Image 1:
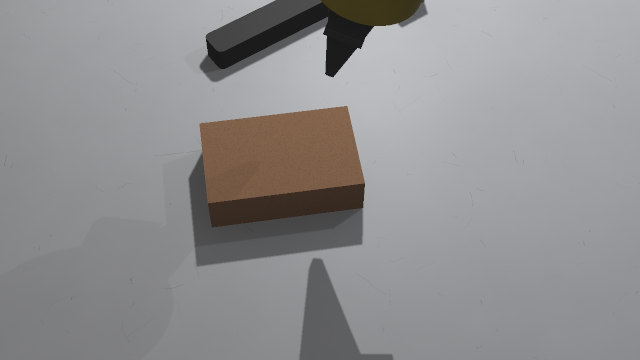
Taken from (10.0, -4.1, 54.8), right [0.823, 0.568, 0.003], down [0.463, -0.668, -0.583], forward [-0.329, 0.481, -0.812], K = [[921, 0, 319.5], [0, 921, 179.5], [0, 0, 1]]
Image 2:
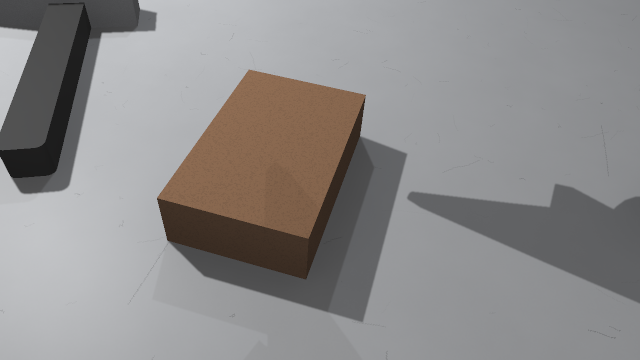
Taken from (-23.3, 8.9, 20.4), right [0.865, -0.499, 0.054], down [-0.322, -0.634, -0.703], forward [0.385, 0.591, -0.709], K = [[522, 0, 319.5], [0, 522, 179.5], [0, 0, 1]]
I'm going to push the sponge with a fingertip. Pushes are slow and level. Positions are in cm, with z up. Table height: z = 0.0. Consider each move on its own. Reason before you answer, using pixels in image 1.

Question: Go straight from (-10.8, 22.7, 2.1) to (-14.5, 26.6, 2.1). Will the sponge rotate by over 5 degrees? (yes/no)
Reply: Center of mass: (280, 165)
Path: (289, 226) to (278, 163)
Looking along the push, its line passes 0.2 cm left of the center of mass.
That leaves almost no lever to turn it.
Answer: no

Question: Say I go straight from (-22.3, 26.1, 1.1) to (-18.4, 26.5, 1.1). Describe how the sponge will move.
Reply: Center of mass: (280, 165)
Path: (191, 128) to (236, 148)
The line of the push goes through the center of mass.
The fingertip meets that side 52° from head-on, so it slides along it, and the force ends up right of the center of mass.
That turns it counterclockwise.
Answer: It slides, and turns counterclockwise by about 15° (seen from above).
